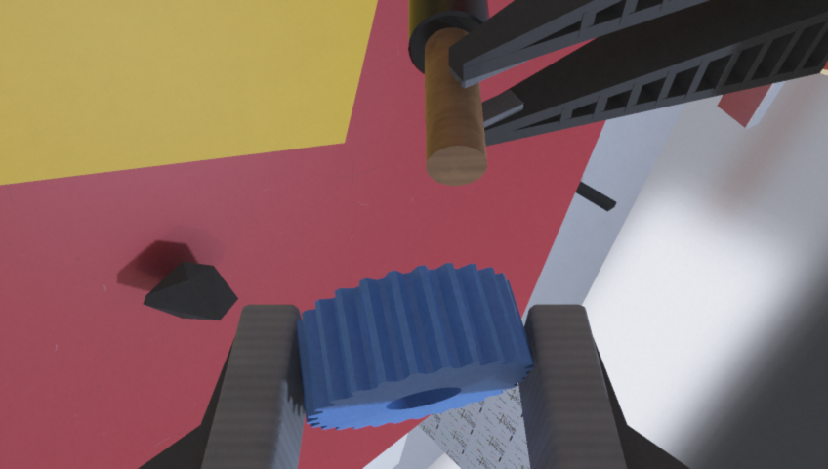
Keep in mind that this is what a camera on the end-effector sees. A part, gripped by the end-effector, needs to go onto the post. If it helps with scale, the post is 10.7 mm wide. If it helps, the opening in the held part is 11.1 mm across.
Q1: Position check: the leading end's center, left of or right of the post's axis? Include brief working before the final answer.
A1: Leading end at [404, 312], post at [456, 166]
Gap along the axis ≈ 26.5 mm
Pushed straight on, it lands at [406, 177]
Its miss has a component of 50.6 px left
Scale that way ≈ 5.63 px/mm
Offset = 50.6 / 5.63 = 9.0 mm
Answer: Left
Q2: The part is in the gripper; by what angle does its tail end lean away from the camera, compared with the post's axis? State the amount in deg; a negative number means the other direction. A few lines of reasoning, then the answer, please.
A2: Leading end at [404, 312]
10 mm back along its center line: [418, 376]
If it were straight, that would be at [404, 376]
The difference has a component of 2.4 px farther from the camera
At about 2.3 px/mm, that's 2.4 / 2.3 = 1.0 mm
Its tail end leans asin(1.0 / 10) = 6° that way, so its leading end points closer to the camera
Answer: +6
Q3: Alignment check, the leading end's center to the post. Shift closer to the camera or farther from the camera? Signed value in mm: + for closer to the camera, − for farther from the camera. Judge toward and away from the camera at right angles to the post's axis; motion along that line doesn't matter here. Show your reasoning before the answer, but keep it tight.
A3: Leading end at [404, 312], post at [456, 166]
Gap along the axis ≈ 26.5 mm
Pushed straight on, it lands at [406, 177]
Its miss has a component of 9.5 px farther from the camera
Scale that way ≈ 3.62 px/mm
Offset = 9.5 / 3.62 = 2.6 mm
Answer: +2.6
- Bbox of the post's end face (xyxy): [426, 145, 487, 185]
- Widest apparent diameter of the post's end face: 61 px
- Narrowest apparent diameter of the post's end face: 40 px
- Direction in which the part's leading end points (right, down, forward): [-0.21, -0.87, 0.45]
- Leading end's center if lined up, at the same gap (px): [464, 303]
